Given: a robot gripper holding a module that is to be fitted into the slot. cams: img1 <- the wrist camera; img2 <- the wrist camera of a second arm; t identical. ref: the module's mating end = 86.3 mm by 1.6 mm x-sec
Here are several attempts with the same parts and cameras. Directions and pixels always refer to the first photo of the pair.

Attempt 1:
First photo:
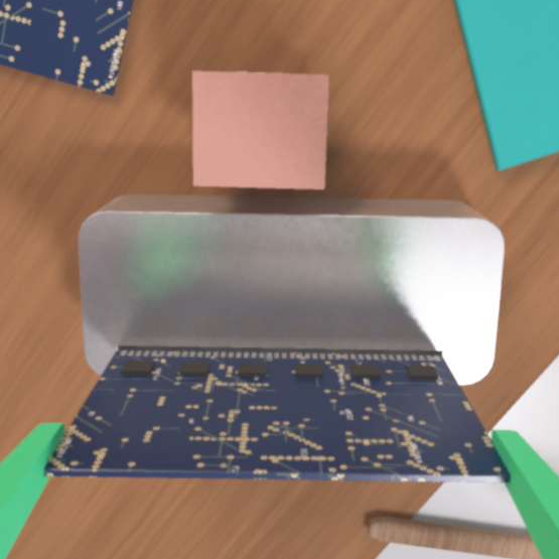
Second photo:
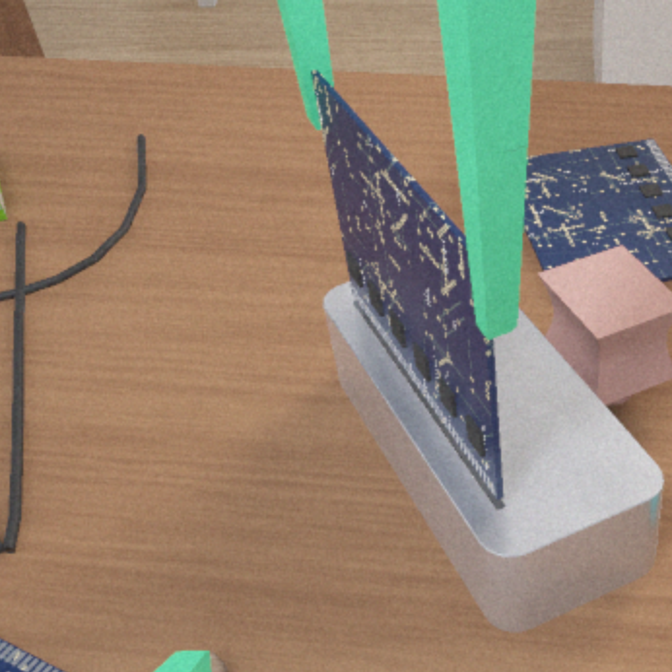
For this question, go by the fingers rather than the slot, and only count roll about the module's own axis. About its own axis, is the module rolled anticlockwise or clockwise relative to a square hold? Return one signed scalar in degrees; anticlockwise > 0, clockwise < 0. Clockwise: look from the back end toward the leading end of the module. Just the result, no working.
0

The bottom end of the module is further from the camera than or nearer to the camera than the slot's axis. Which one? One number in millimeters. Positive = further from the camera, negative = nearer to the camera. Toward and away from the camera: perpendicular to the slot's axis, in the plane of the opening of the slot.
0.0

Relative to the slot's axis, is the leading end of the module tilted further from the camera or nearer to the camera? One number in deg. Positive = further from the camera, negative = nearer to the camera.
0
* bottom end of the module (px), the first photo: (280, 355)
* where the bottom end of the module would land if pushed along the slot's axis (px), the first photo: (280, 352)

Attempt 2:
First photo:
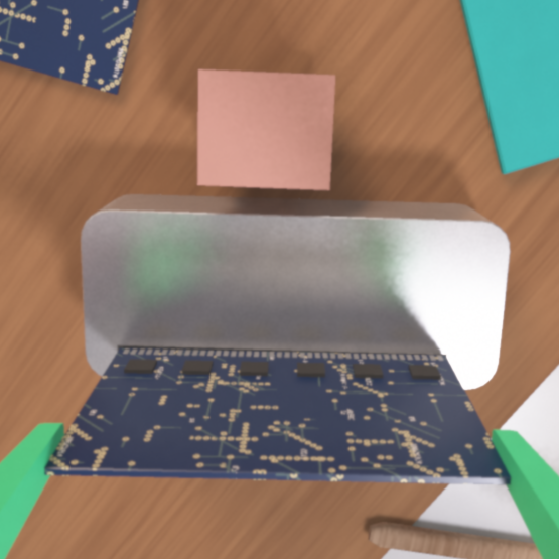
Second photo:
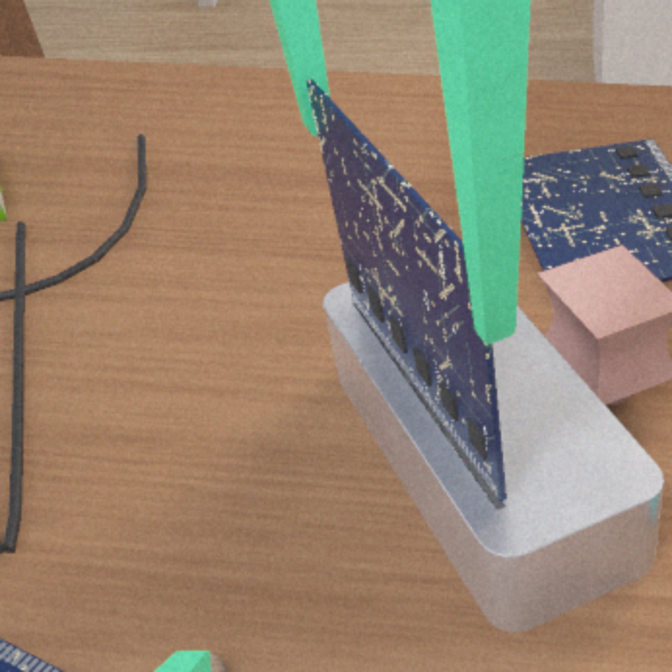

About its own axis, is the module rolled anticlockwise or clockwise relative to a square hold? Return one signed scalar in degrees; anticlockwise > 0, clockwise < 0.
0

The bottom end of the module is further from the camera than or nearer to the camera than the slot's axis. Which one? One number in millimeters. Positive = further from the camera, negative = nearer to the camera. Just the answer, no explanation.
-0.3

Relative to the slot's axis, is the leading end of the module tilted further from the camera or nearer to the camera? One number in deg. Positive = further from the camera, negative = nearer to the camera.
-1
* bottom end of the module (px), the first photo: (282, 354)
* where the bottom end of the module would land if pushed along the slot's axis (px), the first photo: (282, 353)

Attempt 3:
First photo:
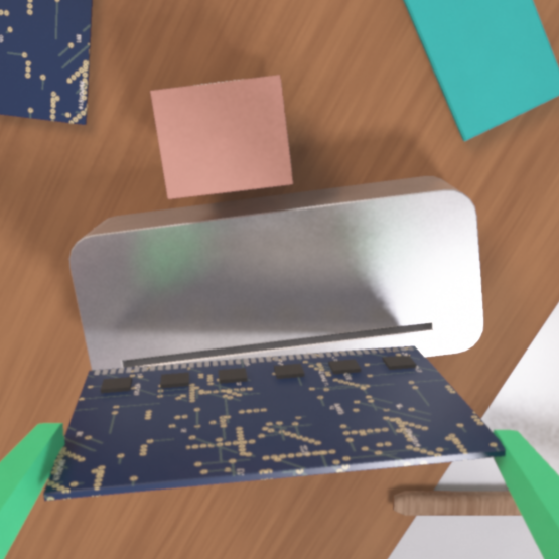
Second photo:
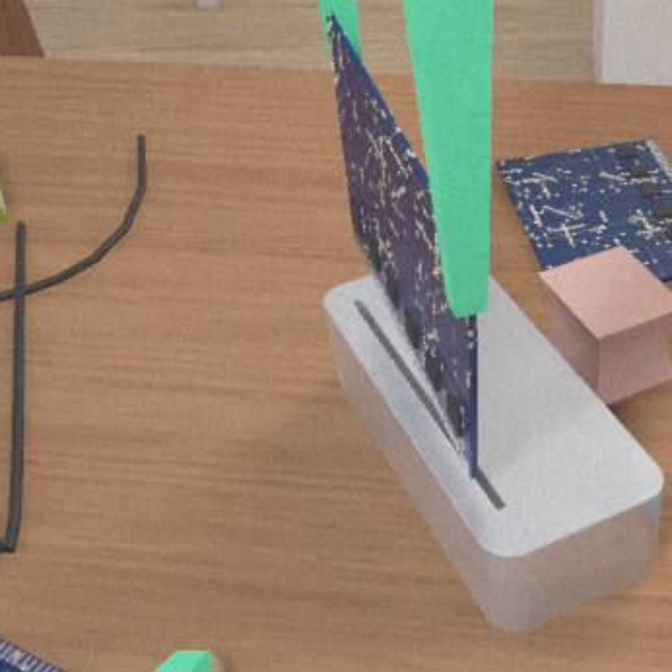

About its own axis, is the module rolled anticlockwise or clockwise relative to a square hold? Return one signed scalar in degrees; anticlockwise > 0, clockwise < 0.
3

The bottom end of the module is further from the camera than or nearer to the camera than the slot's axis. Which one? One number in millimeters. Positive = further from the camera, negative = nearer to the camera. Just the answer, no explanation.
0.5

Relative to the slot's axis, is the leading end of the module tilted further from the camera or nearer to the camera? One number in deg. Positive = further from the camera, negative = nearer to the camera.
2
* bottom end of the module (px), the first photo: (256, 359)
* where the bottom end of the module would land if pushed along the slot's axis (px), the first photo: (257, 346)

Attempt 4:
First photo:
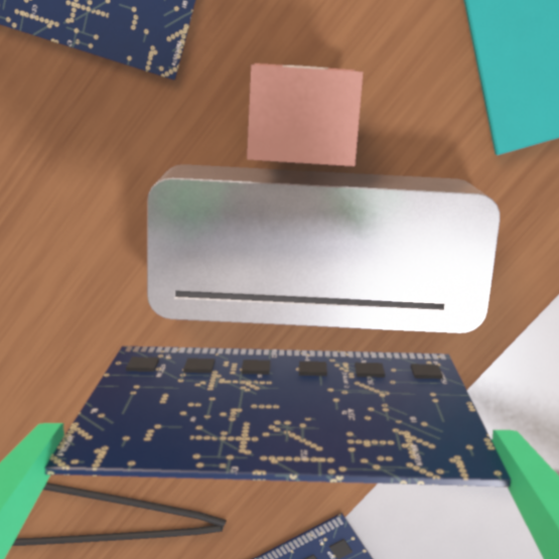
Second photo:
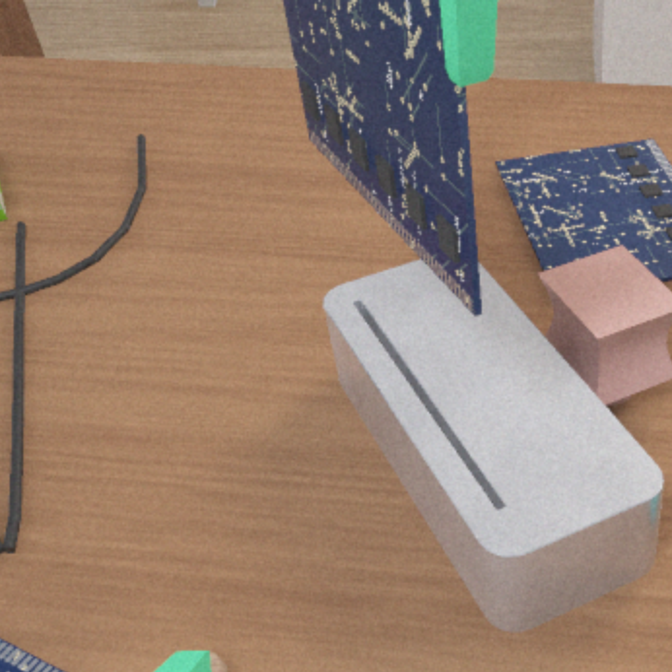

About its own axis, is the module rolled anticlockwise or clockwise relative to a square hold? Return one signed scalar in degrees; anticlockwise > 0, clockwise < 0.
0

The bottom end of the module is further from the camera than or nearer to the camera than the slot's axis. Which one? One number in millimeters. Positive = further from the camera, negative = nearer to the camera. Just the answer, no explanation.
-1.4

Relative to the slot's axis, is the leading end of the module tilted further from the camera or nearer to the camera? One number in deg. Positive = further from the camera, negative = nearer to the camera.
1
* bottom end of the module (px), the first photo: (285, 352)
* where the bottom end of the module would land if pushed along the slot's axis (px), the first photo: (284, 298)

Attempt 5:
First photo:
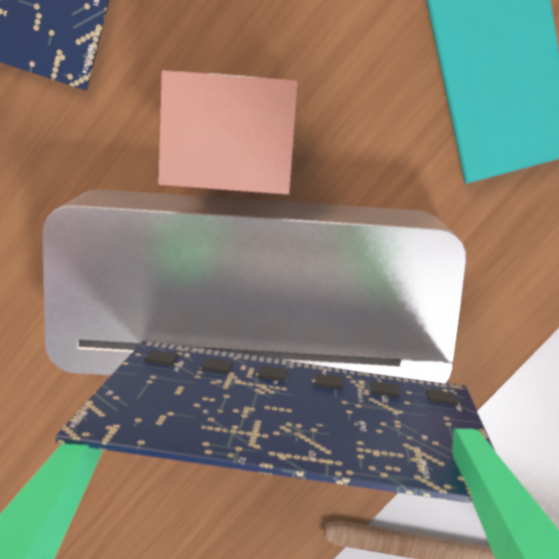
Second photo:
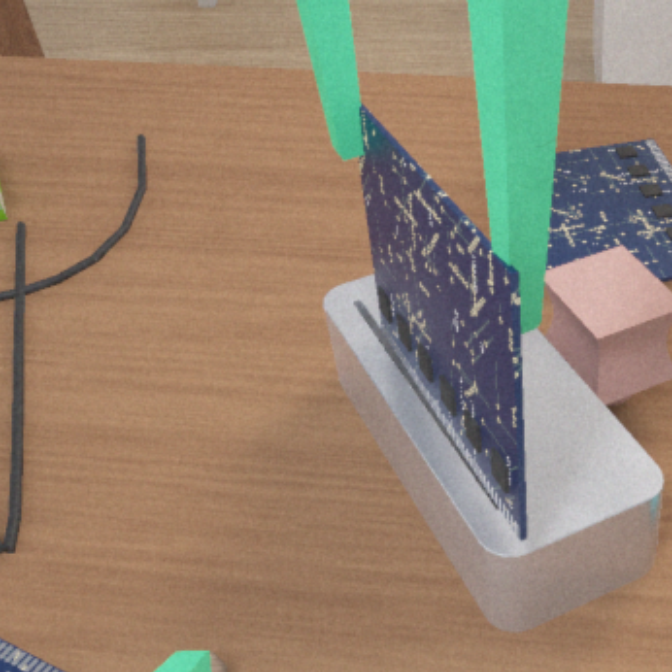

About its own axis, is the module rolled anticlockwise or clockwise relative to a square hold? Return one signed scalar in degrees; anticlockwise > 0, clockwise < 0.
-6

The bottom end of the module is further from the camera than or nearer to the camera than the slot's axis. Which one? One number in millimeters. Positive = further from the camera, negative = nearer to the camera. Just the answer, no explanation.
1.0

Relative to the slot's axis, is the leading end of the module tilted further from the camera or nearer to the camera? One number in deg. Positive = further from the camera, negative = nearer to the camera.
3
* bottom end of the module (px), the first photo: (302, 365)
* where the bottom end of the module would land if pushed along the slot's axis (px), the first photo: (302, 359)
